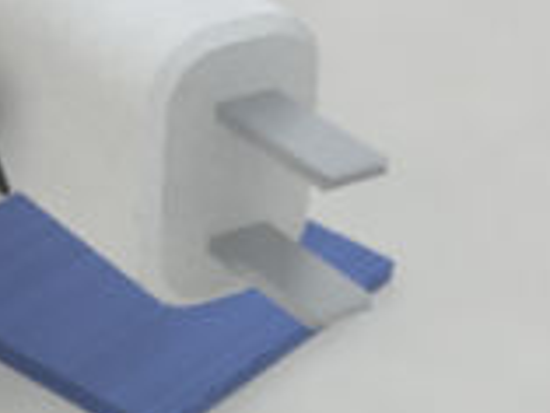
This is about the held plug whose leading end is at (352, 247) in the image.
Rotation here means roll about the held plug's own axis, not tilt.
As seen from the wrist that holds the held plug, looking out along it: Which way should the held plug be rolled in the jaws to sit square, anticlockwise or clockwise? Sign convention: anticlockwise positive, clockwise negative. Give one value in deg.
-20

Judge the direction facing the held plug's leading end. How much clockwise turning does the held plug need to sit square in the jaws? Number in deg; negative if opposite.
-20

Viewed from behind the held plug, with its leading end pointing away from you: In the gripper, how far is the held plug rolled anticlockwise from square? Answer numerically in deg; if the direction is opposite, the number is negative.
20
